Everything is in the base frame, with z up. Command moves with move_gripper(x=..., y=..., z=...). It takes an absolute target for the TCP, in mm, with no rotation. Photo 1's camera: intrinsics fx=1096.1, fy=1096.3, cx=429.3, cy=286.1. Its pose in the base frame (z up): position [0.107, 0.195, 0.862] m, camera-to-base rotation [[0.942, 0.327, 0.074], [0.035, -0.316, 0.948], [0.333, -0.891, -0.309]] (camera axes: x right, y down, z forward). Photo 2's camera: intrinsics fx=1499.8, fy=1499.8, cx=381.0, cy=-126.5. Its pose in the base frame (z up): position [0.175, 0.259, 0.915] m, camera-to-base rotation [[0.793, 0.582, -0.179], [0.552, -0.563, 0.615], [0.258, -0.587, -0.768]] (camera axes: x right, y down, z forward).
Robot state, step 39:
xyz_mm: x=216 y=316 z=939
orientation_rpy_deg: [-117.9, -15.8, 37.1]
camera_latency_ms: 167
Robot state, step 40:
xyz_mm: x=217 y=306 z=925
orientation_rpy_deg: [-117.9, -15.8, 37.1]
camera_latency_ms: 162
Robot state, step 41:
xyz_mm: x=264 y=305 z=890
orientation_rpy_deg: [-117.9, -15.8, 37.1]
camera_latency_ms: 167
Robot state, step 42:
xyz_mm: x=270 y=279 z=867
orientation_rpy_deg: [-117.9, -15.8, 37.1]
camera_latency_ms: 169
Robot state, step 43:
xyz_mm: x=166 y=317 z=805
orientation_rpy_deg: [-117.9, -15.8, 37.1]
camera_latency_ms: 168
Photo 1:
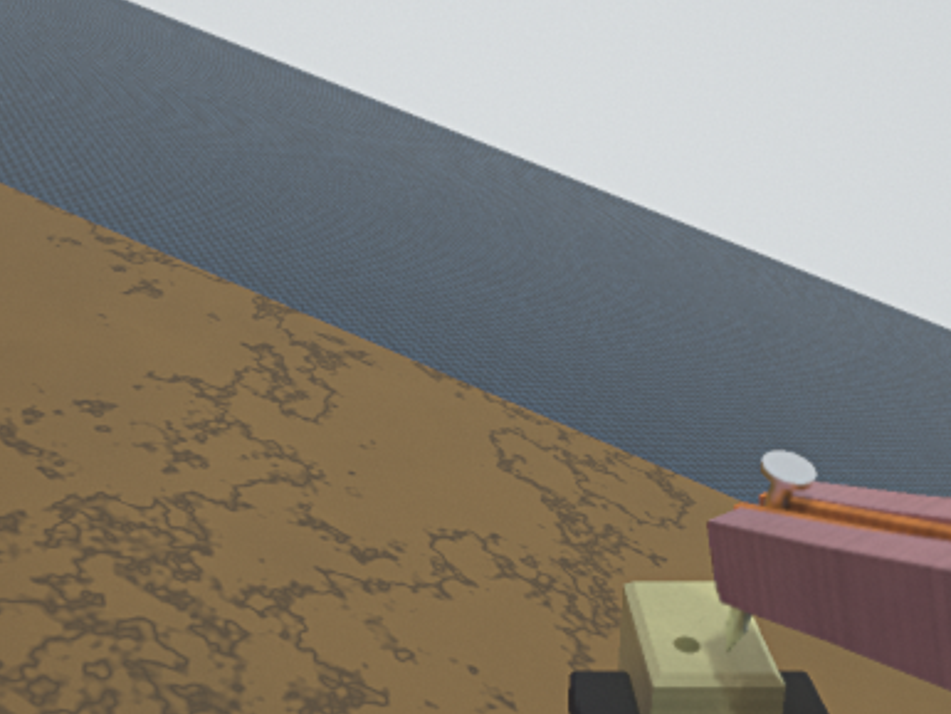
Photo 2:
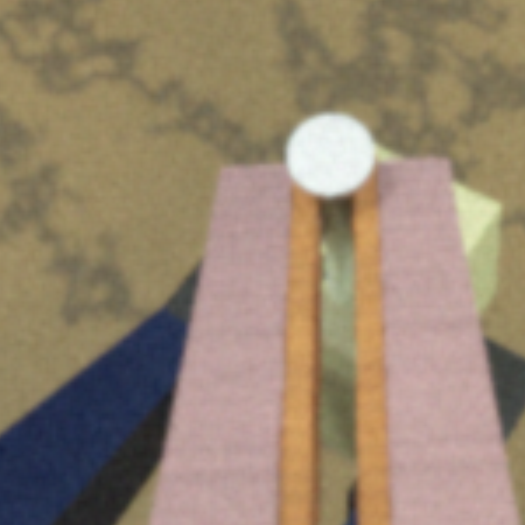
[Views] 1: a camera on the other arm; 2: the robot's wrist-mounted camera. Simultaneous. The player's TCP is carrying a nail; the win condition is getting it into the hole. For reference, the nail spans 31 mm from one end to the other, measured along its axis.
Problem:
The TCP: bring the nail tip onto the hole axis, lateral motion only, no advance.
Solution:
move_gripper(x=161, y=319, z=803)
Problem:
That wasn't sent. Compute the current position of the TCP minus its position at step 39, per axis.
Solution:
x=-50 y=1 z=-134
